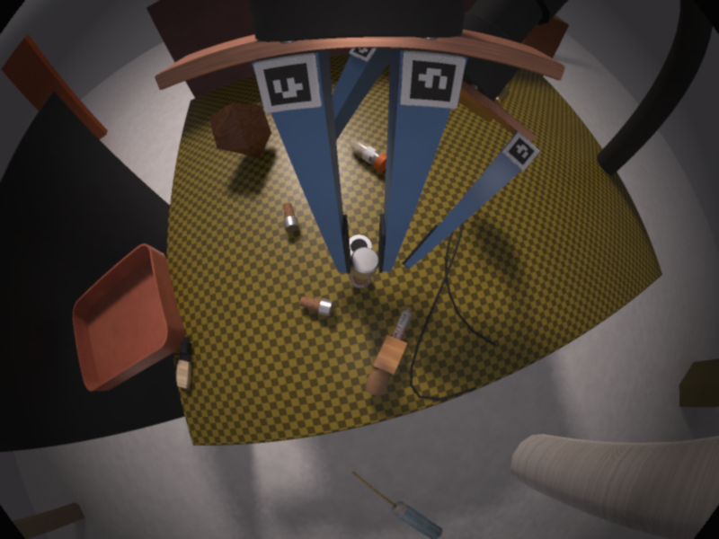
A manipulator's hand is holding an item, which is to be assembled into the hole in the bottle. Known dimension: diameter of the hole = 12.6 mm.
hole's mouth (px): [359, 246]
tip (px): [360, 279]
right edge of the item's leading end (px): [367, 278]
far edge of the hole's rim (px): [358, 238]
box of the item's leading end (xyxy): [353, 272, 367, 285]
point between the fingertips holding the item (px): [364, 263]
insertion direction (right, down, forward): [0.02, 0.29, 0.96]
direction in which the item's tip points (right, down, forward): [-0.09, 0.39, 0.91]
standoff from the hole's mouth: 0.9 mm
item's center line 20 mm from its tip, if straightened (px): [359, 270]
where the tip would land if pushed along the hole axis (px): [360, 279]

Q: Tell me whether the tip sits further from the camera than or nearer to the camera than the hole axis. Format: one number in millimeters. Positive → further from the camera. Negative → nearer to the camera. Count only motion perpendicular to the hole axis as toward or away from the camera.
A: -24.9

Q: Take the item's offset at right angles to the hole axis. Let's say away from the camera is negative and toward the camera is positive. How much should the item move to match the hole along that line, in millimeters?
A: -24.9 mm

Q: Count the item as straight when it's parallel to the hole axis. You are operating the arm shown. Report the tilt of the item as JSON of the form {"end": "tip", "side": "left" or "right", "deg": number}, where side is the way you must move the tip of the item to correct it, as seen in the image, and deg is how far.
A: {"end": "tip", "side": "right", "deg": 7}

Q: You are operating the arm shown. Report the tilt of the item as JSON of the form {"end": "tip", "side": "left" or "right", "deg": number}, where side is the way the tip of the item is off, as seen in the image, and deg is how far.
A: {"end": "tip", "side": "left", "deg": 7}

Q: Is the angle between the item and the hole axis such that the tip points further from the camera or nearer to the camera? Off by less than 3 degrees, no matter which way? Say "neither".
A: nearer
